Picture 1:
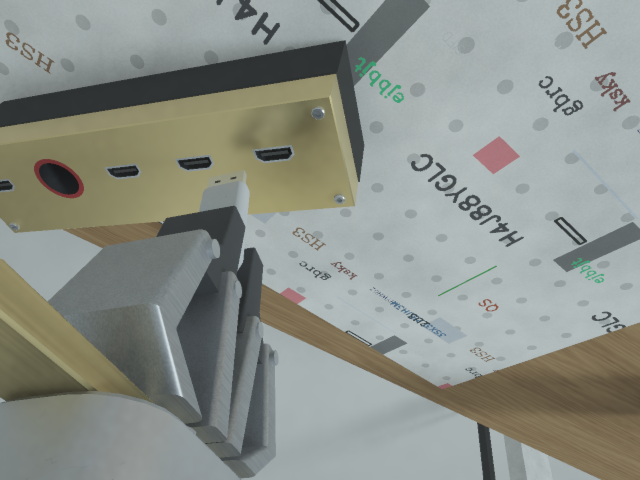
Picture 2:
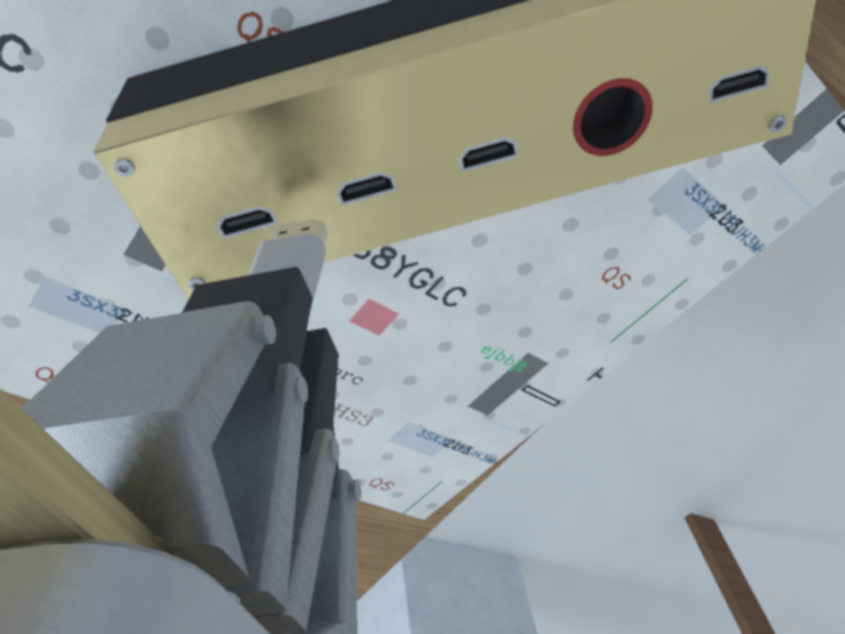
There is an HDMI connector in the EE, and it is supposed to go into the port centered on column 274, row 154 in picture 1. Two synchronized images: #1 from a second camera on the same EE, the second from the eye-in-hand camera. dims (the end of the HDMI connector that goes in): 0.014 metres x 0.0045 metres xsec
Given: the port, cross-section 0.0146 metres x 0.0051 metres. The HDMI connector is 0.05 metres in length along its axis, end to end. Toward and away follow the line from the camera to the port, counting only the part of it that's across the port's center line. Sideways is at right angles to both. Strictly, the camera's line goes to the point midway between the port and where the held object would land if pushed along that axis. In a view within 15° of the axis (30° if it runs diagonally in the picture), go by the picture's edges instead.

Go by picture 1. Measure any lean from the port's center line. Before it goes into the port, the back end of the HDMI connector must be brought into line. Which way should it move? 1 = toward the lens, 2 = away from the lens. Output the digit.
2

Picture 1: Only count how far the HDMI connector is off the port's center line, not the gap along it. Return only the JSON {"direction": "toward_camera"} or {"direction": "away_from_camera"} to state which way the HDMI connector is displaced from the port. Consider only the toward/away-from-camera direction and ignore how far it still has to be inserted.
{"direction": "away_from_camera"}

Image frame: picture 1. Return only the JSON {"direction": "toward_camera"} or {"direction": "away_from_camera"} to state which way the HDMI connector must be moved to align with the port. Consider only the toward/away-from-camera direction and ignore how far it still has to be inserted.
{"direction": "toward_camera"}

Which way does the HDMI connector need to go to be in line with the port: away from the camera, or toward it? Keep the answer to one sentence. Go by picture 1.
It needs to go toward the camera.

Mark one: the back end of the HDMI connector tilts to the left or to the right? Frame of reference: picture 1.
right

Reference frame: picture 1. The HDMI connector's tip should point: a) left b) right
b

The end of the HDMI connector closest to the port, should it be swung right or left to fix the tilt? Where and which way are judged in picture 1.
It should be swung right.

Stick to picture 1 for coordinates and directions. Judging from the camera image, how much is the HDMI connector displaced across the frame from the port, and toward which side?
12 mm toward the left
